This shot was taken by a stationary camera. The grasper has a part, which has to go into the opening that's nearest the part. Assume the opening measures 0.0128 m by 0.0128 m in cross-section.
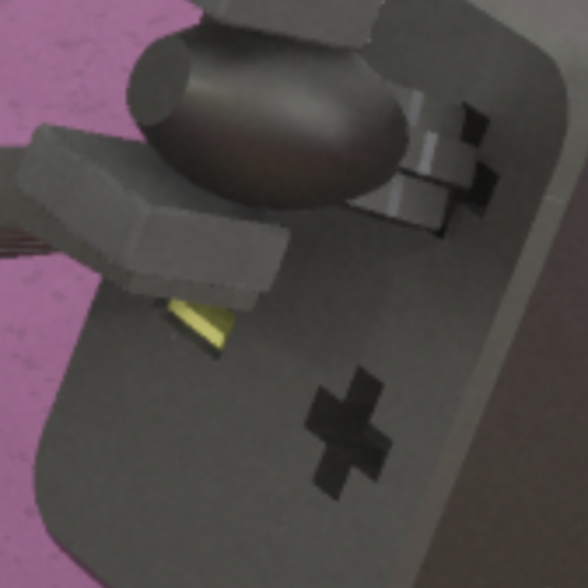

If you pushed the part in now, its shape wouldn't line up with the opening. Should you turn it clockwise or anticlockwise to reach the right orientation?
Turn it clockwise.
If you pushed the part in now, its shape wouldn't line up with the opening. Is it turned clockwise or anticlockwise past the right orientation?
It's turned anticlockwise past it.
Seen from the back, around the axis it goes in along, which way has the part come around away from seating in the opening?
Counterclockwise
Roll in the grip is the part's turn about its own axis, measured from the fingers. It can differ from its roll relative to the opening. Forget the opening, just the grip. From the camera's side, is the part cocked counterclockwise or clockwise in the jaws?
counterclockwise
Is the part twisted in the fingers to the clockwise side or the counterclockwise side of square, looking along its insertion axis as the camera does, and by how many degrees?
the counterclockwise side, 22 degrees
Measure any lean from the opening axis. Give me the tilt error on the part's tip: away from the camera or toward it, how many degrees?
Toward the camera, 11°
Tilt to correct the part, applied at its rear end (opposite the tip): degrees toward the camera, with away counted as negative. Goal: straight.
11°
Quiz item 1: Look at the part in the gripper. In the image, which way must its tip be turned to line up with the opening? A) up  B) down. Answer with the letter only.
A
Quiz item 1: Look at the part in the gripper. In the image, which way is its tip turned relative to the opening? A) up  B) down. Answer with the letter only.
B
